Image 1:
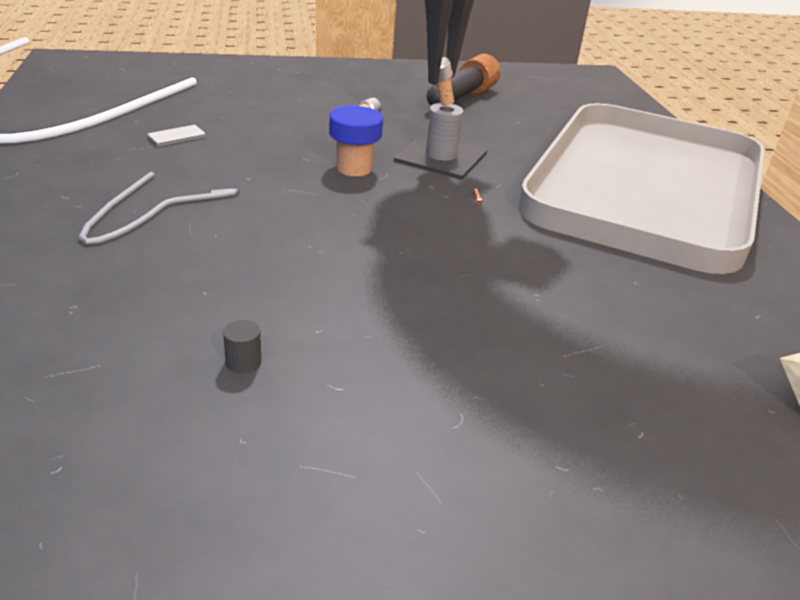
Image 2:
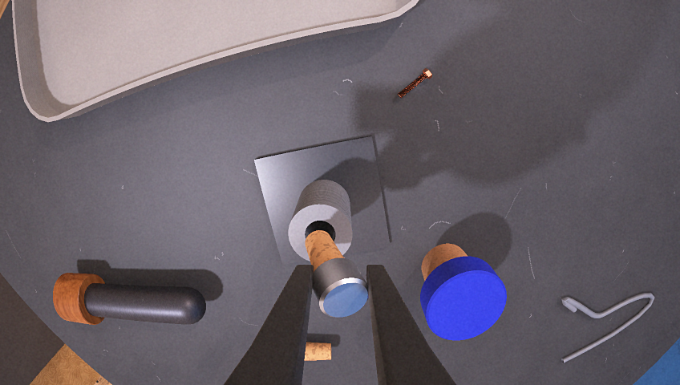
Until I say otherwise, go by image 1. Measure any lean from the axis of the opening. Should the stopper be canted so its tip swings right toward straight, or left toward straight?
Left
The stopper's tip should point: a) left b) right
a
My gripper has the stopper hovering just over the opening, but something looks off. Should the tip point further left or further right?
Further left.
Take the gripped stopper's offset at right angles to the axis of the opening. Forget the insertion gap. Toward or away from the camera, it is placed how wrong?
Too far away from the camera
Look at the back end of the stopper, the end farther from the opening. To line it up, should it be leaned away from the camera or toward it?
Away
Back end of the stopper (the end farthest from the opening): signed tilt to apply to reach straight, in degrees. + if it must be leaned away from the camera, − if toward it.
10.9°
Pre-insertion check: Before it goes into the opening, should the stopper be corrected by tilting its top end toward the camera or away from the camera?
Its top end should be tilted 10.9° away from the camera.
